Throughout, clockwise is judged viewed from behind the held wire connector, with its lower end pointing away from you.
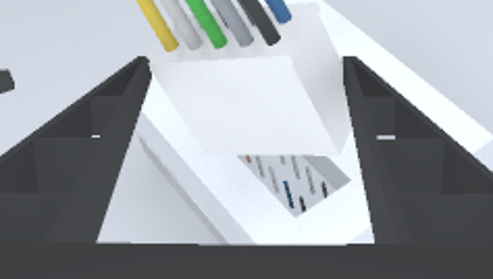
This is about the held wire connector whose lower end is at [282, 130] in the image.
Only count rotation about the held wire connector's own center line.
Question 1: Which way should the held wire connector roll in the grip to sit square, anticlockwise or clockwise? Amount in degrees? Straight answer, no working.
23 deg anticlockwise
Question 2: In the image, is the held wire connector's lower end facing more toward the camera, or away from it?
away
